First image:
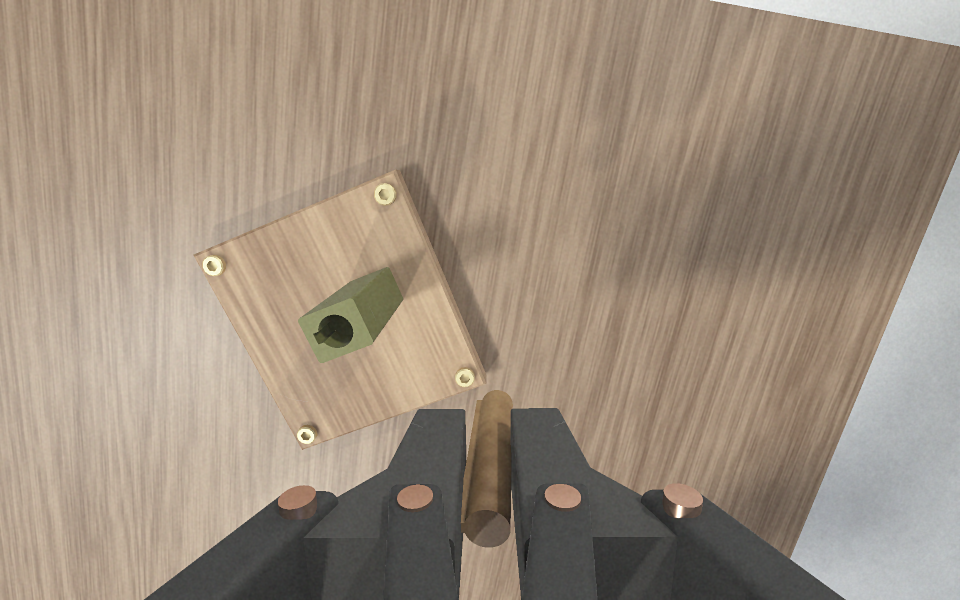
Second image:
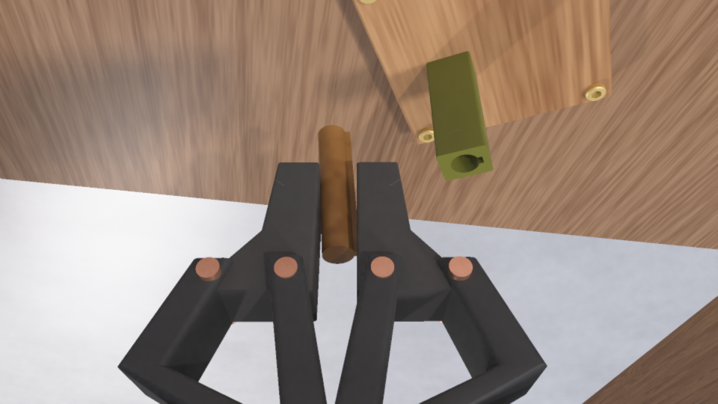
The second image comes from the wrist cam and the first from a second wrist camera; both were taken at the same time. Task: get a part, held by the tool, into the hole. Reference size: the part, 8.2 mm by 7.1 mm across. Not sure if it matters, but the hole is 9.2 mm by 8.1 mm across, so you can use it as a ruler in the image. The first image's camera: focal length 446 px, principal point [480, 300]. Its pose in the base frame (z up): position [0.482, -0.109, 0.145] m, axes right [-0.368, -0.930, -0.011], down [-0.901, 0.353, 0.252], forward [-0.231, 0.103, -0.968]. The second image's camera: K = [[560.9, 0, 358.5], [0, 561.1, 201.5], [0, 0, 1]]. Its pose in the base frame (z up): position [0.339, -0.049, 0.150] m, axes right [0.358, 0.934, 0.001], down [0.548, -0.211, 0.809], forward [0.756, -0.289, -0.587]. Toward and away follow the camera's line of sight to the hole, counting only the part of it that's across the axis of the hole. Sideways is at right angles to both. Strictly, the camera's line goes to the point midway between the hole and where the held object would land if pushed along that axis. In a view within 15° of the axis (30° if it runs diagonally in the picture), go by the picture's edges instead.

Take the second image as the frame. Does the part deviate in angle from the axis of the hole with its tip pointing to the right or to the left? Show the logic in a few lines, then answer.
Tip at [331, 135]
30 mm back along its center line: [337, 230]
If it were straight, that would be at [328, 234]
The difference has a component of 9.7 px to the right
At about 4.46 px/mm, that's 9.7 / 4.46 = 2.2 mm
Its rear end leans asin(2.2 / 30) = 4° that way, so its tip points to the left
=> Left
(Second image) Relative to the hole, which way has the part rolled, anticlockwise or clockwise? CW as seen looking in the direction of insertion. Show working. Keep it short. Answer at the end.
Across its tip, its midline runs from [315, 135] to [347, 134]
Matched to the hole, that would run from [317, 139] to [346, 130]
So it's rolled about 21° clockwise
=> Clockwise
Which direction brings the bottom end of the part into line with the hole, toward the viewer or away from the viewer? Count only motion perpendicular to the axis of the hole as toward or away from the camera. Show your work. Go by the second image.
The second image: tip at [331, 135], hole at [465, 163]
The first image: tip at [497, 403], hole at [335, 331]
Let g be the gap along the axis, d the offset away from the second image's camera, and s the offset to the right in the second image
s ≈ -35.1 mm
In the second image it looks -12.4 mm out along the axis: 0.78 g + 0.62 d + 0.09 s = -12.4
In the first image it looks -12.4 mm out along the axis: 0.44 g - 0.55 d + 0.71 s = -12.4
Solving: g = 3.8 mm, d = -19.7 mm
=> Away
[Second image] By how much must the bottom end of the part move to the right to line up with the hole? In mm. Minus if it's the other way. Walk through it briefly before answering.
Tip at [331, 135], hole at [465, 163]
Gap along the axis ≈ 4.1 mm
Pushed straight in, it lands at [332, 123]
Its miss has a component of 129.9 px to the left
Scale that way ≈ 3.7 px/mm
Offset = 129.9 / 3.7 = 35.1 mm
=> 35.1
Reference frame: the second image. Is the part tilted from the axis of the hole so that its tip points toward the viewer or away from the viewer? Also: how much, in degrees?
2° away
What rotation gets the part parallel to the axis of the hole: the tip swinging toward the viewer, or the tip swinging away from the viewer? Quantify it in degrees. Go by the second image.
2° toward
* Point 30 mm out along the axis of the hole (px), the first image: [276, 389]
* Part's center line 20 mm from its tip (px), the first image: [492, 459]
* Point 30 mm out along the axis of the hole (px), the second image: [478, 255]
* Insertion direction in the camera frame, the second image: [0.00, -0.81, 0.59]
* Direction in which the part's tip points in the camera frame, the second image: [-0.07, -0.78, 0.62]
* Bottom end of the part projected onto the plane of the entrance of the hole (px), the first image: [496, 395]
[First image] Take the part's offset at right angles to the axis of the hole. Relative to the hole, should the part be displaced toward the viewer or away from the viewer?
Toward the viewer
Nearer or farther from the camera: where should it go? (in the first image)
nearer
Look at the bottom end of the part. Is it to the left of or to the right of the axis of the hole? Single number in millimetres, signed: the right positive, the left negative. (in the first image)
40.4
